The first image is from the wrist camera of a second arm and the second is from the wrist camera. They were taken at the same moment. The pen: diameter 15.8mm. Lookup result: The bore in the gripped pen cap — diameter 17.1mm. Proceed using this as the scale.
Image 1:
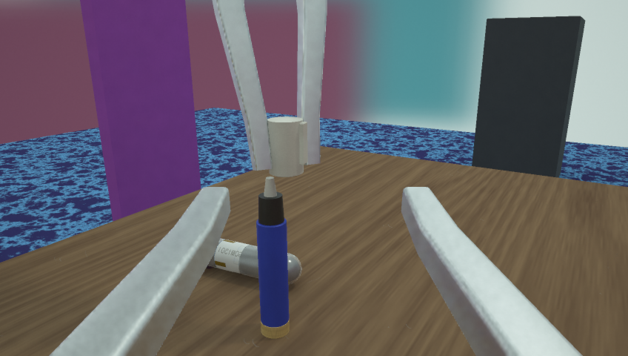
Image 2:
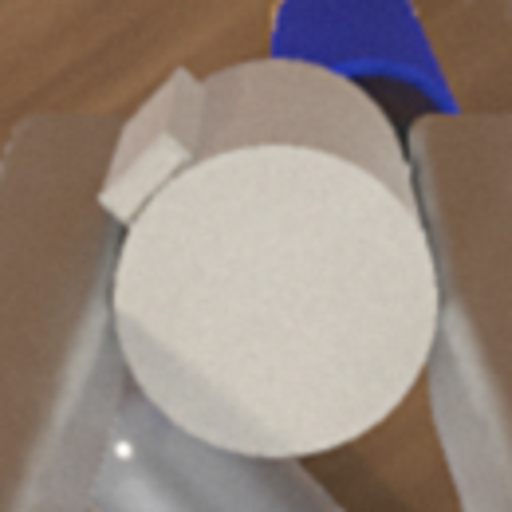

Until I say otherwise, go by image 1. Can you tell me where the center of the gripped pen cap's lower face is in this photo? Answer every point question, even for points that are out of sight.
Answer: (286,172)
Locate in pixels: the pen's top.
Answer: (269,177)
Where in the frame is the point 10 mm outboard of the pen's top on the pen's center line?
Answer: (269,161)
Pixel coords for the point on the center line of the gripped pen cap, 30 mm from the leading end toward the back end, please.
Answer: (285,121)
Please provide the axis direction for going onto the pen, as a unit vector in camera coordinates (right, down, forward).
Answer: [0.00, 0.96, 0.29]
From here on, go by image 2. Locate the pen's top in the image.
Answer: (386,233)
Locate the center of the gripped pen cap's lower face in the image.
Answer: (275,186)
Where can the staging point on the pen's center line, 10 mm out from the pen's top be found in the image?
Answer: (393,267)
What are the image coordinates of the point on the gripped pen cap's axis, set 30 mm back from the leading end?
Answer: (275,298)
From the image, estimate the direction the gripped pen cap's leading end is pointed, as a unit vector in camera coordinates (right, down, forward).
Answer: [0.00, -0.18, 0.98]
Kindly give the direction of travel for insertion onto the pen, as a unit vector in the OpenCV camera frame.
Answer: [0.00, -0.18, 0.98]
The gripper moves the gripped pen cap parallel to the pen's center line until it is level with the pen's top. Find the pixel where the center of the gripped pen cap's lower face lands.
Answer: (275,176)
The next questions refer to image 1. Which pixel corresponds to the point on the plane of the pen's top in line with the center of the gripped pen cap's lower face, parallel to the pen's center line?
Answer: (286,178)
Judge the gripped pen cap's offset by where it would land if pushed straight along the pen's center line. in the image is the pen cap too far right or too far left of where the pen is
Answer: too far right
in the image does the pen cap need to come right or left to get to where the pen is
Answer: left
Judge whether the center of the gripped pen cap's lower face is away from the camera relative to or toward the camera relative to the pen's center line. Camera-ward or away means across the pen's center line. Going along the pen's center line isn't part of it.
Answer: Toward
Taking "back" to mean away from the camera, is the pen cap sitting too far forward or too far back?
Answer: too far forward
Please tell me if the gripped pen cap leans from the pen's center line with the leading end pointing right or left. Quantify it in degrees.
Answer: 0 degrees
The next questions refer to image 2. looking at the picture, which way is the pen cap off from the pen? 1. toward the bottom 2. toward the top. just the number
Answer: 2
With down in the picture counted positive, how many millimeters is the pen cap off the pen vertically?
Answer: -4.6 mm
